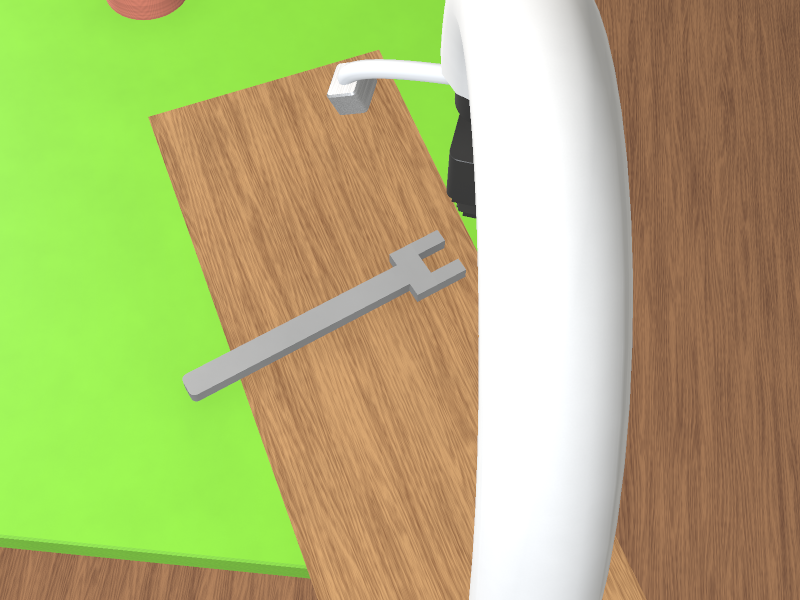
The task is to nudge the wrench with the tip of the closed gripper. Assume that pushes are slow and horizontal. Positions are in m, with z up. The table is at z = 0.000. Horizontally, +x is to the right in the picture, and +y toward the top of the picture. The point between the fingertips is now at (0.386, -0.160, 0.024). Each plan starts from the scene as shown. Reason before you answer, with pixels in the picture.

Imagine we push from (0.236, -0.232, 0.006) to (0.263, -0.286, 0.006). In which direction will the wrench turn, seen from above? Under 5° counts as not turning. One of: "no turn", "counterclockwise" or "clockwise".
Center of mass: (335, 313)
Path: (289, 296) to (320, 358)
Looking along the push, its line passes 0.027 m right of the center of mass.
Pushing on the right turns it counterclockwise.
Answer: counterclockwise

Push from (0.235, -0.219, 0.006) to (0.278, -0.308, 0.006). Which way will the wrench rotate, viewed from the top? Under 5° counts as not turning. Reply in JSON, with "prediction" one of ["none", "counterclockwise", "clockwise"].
Center of mass: (335, 313)
Path: (289, 282) to (339, 383)
Looking along the push, its line passes 0.023 m right of the center of mass.
Pushing on the right turns it counterclockwise.
Answer: {"prediction": "counterclockwise"}

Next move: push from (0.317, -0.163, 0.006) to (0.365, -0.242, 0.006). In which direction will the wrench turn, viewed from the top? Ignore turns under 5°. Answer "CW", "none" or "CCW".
Center of mass: (335, 313)
Path: (390, 224) to (449, 308)
Looking along the push, its line passes 0.080 m left of the center of mass.
Pushing on the left turns it clockwise.
Answer: CW
